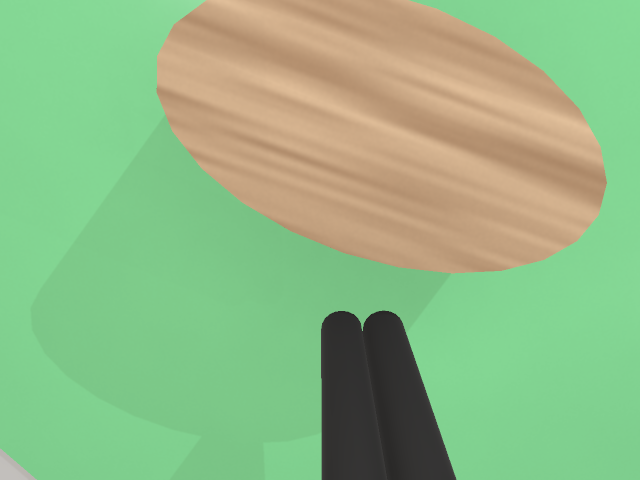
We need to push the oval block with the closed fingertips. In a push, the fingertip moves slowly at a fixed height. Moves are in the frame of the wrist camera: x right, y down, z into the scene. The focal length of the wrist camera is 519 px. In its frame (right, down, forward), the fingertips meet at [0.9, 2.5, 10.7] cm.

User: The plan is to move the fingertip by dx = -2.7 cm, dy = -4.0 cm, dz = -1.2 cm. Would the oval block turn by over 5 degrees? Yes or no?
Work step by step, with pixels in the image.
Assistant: The push goes from [361, 361] to [217, 156].
In the image, it goes mostly up.
The center of mass is at [376, 130]. Projected to the push's height, it's at [381, 134].
The push's line passes left of the center of mass.
Pushing up, left of the center of mass, turns it clockwise.
Answer: Yes
